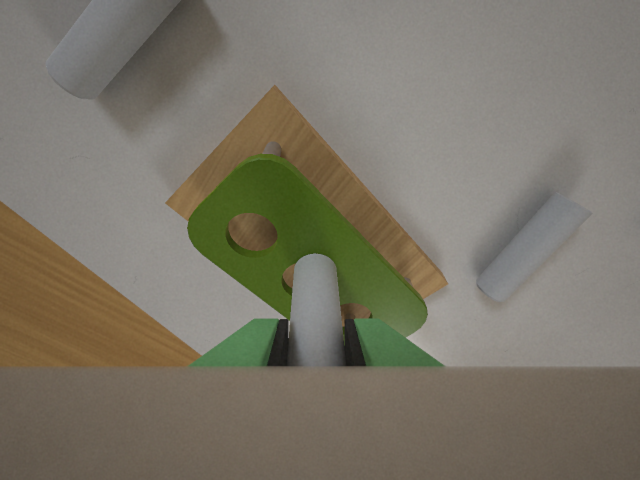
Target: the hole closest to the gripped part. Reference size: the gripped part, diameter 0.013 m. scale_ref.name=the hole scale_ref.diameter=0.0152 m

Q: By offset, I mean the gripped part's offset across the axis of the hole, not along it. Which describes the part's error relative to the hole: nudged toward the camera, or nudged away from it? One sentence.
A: It's nudged toward the camera.
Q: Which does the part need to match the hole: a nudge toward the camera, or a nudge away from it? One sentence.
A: It needs a nudge away from the camera.
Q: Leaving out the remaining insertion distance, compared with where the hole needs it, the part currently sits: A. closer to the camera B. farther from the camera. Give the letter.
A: A
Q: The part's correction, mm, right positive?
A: -3 mm
